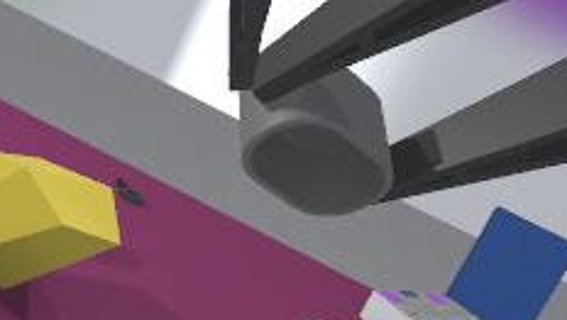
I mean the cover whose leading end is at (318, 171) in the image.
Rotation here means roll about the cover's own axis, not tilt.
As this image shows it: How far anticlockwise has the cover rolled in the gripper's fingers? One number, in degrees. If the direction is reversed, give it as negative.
+8

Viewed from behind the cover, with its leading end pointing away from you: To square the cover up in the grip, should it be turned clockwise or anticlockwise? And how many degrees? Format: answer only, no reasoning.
Anticlockwise, 8°

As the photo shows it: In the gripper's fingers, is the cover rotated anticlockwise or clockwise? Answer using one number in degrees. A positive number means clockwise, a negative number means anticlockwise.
-8

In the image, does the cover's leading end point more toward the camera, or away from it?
Toward

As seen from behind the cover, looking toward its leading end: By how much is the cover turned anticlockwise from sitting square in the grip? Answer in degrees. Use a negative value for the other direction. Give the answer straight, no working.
-8
